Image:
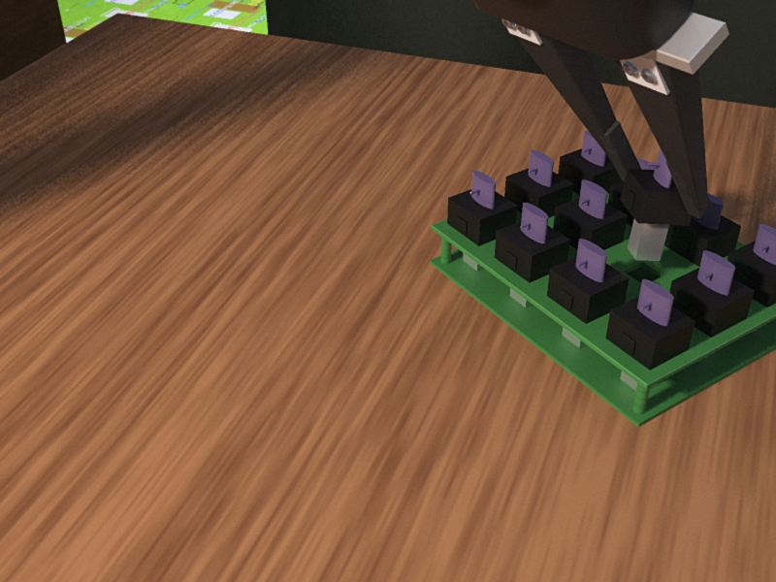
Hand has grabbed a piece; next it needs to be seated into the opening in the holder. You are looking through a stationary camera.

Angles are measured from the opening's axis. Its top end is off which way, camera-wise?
Away from the camera.

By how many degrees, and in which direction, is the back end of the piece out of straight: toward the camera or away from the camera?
8.5°, away from the camera

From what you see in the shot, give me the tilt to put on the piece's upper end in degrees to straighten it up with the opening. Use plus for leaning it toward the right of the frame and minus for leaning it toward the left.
-3.1°

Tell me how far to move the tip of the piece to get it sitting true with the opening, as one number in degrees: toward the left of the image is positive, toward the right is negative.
-3.1°

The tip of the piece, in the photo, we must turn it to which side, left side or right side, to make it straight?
right

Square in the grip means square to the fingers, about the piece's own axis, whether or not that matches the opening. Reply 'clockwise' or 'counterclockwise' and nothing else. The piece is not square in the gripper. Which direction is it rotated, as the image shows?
clockwise

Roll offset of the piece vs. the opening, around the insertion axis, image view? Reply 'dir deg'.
cw 29.2

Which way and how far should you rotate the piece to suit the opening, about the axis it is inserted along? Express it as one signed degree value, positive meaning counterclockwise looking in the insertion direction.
+29.2°

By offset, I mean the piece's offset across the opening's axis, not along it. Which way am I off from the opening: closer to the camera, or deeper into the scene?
Closer to the camera.

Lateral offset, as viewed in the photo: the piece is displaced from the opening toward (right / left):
Left
